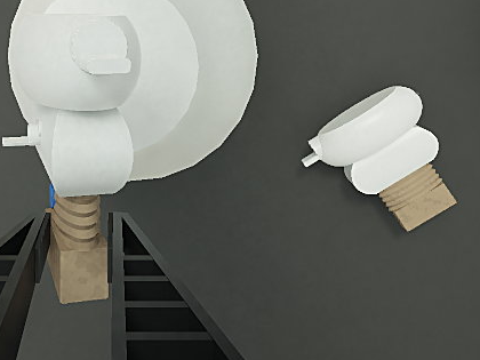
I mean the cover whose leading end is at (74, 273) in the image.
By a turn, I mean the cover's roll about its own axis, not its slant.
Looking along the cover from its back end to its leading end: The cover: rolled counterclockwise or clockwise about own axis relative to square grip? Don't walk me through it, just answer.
counterclockwise
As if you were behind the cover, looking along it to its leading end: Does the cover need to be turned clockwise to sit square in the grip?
yes
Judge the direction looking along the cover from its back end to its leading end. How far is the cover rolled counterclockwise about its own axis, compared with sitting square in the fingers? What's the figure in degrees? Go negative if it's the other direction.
13.3
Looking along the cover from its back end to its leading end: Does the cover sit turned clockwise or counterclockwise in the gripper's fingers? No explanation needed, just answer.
counterclockwise
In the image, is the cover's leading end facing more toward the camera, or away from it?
away
